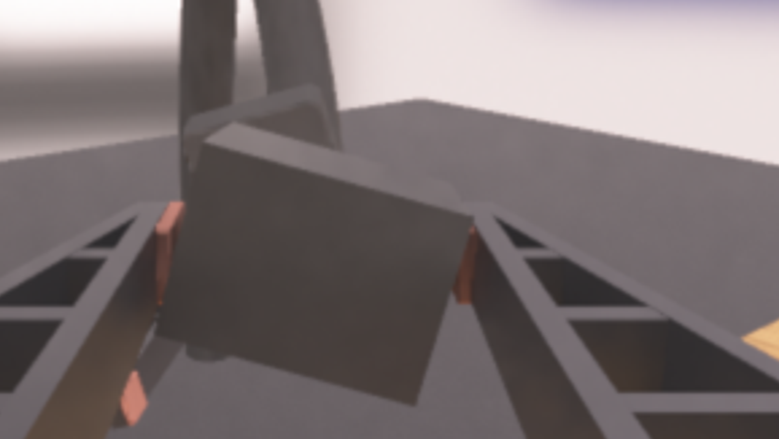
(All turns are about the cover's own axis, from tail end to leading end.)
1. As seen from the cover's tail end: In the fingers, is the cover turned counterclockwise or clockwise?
clockwise
